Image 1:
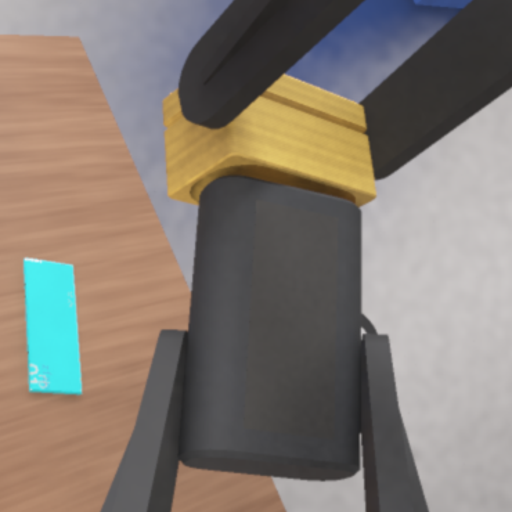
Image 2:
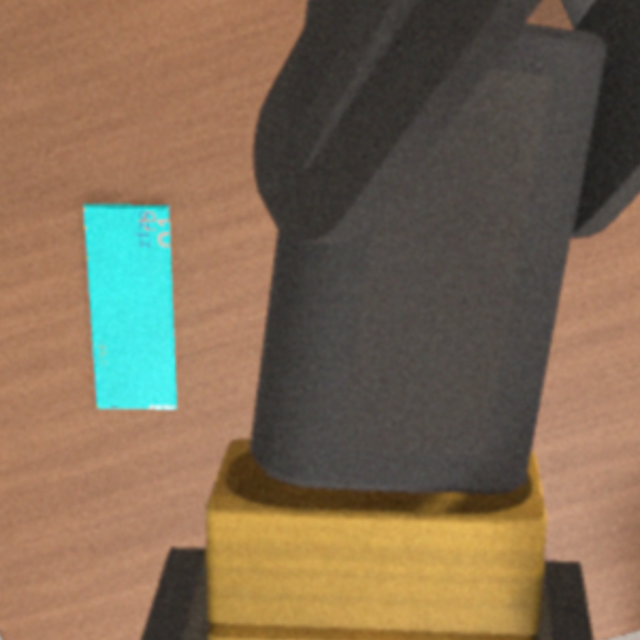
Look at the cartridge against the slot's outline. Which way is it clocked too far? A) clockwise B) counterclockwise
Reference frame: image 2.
B
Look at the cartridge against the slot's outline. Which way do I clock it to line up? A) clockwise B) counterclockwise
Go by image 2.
A
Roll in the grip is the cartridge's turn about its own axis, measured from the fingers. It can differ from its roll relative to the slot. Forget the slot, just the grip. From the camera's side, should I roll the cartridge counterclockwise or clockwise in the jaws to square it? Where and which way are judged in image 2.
counterclockwise
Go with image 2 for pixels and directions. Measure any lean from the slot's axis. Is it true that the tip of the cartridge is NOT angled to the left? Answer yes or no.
no
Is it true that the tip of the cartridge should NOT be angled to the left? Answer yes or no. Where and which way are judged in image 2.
yes
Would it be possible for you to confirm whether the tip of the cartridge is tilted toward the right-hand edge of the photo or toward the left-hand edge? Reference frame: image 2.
It is tilted toward the left-hand edge.
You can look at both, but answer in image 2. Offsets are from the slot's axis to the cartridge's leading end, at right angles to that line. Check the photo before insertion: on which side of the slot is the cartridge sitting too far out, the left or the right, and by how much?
The right, 1 mm
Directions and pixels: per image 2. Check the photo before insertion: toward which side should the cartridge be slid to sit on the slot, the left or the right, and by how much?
The left, 1 mm
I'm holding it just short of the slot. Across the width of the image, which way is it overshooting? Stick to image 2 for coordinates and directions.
To the right.
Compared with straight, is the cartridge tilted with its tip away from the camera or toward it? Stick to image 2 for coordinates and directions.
It's tilted with its tip toward the camera.
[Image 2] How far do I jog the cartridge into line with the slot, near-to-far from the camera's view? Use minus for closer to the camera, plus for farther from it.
+3 mm
